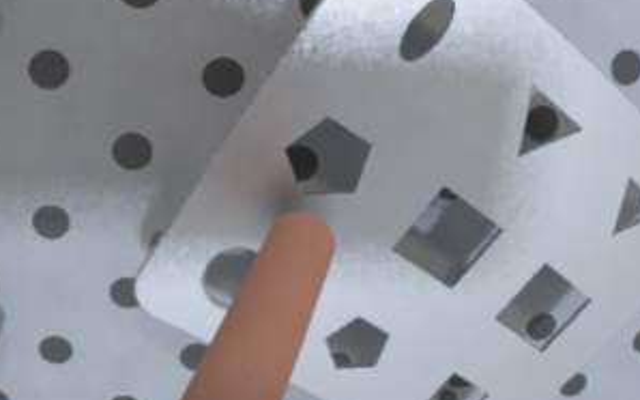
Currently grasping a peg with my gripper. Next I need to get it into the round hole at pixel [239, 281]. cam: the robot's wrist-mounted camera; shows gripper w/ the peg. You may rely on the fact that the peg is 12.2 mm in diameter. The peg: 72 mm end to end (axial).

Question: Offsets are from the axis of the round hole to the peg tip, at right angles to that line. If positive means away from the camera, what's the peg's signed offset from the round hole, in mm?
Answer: -10.2 mm
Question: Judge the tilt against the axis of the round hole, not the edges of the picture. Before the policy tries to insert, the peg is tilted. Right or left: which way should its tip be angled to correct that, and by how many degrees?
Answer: Left, 18 degrees
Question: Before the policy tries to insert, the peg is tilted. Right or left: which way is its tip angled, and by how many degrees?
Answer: Right, 18 degrees
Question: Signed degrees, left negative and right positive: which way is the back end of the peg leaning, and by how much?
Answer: -18°
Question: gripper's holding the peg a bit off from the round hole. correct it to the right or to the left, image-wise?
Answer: to the left
